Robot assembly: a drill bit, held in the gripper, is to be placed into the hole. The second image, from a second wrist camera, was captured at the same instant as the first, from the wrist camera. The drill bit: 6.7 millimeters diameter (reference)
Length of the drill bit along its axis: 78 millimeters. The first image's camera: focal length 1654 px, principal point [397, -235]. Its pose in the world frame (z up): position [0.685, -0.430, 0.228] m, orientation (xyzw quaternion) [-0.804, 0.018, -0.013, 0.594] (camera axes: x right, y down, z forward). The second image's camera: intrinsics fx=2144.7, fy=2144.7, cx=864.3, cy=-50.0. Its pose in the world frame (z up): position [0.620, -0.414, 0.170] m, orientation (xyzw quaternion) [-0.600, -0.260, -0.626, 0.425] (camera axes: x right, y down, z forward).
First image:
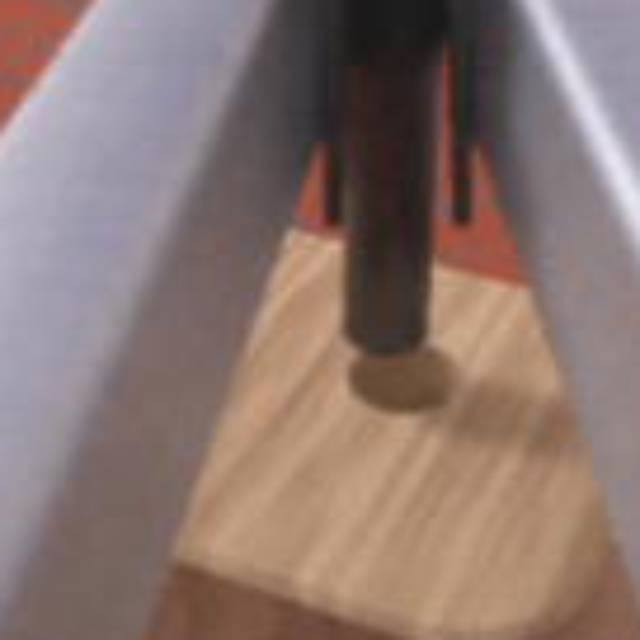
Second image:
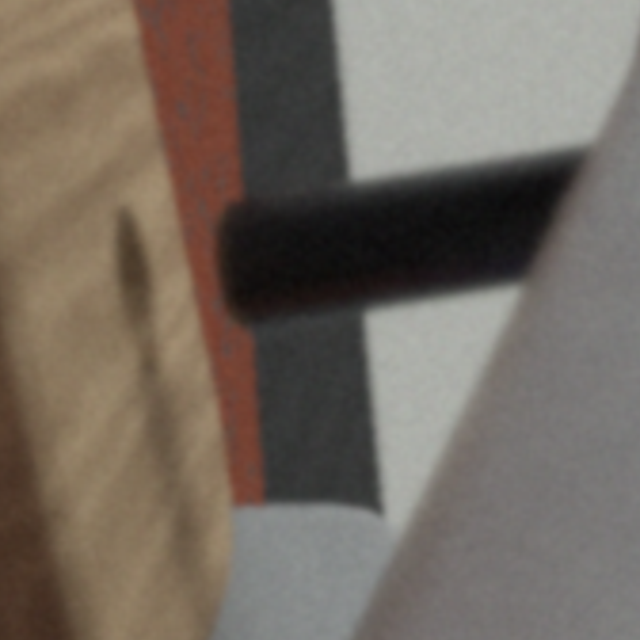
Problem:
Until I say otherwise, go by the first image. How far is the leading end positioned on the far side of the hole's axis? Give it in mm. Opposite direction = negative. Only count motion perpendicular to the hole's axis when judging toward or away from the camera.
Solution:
-2
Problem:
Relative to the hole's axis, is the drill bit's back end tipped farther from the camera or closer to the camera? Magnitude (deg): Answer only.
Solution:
1 degree closer
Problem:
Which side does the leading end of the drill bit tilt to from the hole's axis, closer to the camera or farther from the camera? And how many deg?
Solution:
1 degree farther
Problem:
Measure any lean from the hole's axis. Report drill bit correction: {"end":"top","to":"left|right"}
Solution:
{"end":"top","to":"left"}
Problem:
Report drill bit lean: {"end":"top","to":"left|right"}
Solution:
{"end":"top","to":"right"}
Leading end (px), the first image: [385, 334]
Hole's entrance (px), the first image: [404, 374]
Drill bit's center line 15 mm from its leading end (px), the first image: [391, 158]
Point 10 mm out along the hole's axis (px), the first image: [405, 260]
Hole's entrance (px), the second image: [139, 291]
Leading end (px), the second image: [225, 268]
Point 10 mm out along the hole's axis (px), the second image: [336, 251]
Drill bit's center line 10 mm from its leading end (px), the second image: [425, 235]
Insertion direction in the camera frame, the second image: [-0.97, 0.18, -0.15]
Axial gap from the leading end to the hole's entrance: 5 mm
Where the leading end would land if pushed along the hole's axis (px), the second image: [129, 288]
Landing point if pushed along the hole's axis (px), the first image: [385, 388]
